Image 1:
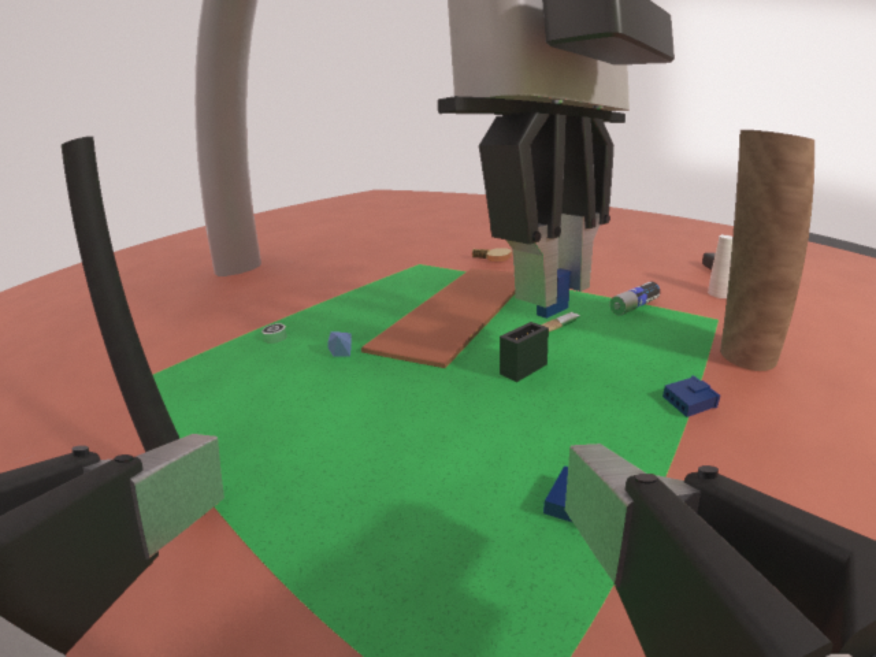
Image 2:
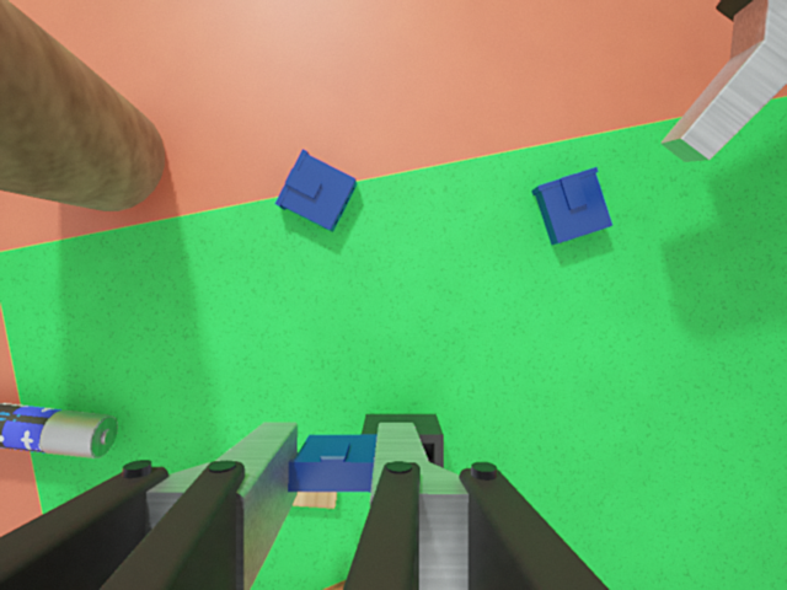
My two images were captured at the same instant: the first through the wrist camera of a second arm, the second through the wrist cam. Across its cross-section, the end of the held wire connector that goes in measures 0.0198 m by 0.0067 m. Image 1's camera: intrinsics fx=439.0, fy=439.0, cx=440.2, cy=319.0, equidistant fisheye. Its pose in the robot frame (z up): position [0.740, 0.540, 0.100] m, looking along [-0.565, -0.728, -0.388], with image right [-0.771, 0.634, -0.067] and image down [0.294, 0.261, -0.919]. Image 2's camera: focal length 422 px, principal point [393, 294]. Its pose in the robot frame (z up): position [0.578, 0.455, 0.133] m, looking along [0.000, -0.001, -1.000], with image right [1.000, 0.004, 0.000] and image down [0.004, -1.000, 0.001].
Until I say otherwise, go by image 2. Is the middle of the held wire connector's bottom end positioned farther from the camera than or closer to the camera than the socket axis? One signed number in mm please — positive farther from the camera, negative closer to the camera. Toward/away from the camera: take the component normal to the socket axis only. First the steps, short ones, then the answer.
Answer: Image 2: leading end at [343, 445], socket at [402, 454]
Image 1: leading end at [553, 311], socket at [524, 331]
Let g be the gap along the axis, d the offset away from image 2's camera, and s the offset to the right in image 2
s ≈ -17.8 mm
In image 2 it looks -3.2 mm out along the axis: 0.36 g + 0.92 d + 0.17 s = -3.2
In image 1 it looks 10.8 mm out along the axis: 0.91 g + 0.31 d - 0.28 s = 10.8
Solving: g = 7.4 mm, d = -3.1 mm
Final answer: -3.1
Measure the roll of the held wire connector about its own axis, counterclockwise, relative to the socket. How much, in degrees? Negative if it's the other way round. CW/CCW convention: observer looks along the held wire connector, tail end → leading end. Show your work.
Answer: Across its leading end, its midline runs from [309, 445] to [377, 445]
Matched to the socket, that would run from [309, 445] to [377, 445]
So it's rolled about 0°
Final answer: 0
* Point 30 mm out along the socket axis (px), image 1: [524, 276]
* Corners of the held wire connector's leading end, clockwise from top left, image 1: [536, 315], [558, 305], [568, 308], [546, 319]
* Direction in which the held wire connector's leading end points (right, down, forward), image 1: [0.06, 0.92, 0.39]
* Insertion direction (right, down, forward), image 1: [0.07, 0.92, 0.39]
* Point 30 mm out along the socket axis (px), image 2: [404, 502]
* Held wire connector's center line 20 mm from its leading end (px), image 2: [333, 475]
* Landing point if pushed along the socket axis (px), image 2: [346, 437]
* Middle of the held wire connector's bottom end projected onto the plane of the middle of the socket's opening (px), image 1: [552, 324]
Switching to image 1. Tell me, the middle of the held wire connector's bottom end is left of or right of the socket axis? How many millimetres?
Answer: Right, 14.8 mm
